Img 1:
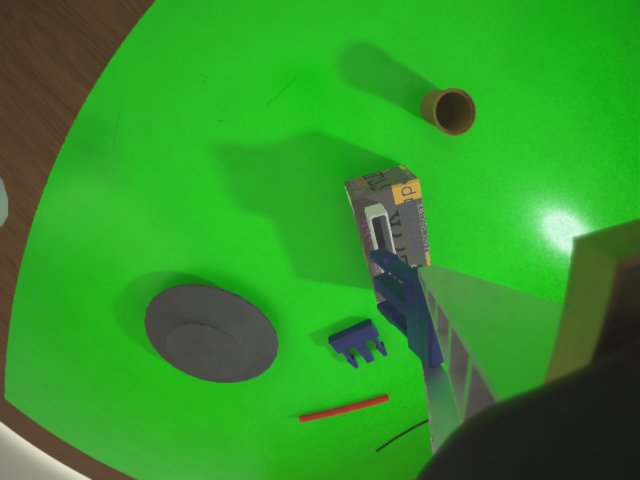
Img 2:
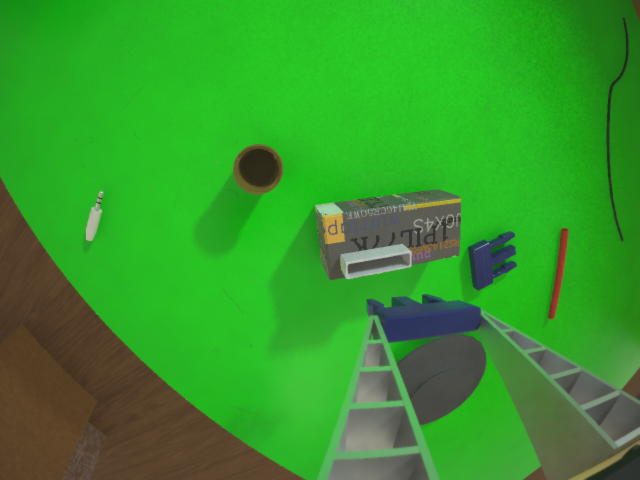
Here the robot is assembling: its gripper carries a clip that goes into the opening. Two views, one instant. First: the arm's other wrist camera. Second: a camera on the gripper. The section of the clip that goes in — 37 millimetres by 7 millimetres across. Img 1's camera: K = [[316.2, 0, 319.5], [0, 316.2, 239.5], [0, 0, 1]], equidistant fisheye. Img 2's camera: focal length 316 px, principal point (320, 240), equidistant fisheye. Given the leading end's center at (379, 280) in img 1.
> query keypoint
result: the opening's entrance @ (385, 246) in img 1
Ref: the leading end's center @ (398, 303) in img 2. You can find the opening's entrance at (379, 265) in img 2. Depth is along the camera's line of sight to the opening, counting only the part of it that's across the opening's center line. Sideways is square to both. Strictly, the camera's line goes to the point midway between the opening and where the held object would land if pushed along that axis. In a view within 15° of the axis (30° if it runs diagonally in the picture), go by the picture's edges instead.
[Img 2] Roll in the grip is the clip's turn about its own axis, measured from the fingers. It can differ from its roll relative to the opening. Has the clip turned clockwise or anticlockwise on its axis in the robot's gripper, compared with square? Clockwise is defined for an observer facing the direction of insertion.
anticlockwise

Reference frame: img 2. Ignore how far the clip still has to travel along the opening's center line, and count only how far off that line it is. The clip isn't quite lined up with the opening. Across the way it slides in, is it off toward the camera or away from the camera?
away

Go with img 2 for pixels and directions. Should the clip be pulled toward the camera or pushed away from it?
pulled

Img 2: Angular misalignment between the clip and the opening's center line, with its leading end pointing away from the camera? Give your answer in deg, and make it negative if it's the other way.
17.5

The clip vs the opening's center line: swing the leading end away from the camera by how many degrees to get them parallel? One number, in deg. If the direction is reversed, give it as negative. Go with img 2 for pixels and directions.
-17.5

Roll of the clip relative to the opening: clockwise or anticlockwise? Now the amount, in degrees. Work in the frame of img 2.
clockwise, 6.3 deg

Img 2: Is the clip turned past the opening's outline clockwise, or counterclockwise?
clockwise

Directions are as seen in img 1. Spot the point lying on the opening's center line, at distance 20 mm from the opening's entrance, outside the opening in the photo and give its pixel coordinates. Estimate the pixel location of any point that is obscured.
(394, 265)

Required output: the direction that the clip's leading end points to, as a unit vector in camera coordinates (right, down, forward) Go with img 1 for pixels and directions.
[-0.35, -0.31, 0.88]

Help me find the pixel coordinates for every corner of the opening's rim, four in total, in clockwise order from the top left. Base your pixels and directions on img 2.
(347, 264), (409, 253), (410, 265), (348, 277)

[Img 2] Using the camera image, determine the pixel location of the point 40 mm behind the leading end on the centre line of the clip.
(429, 321)

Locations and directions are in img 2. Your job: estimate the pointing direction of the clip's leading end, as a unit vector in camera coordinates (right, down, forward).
[-0.07, 0.01, 1.00]

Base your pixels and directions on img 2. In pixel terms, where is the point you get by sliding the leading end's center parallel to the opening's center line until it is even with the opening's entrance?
(379, 279)

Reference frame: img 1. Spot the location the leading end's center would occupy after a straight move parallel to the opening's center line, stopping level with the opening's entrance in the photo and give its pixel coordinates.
(368, 250)
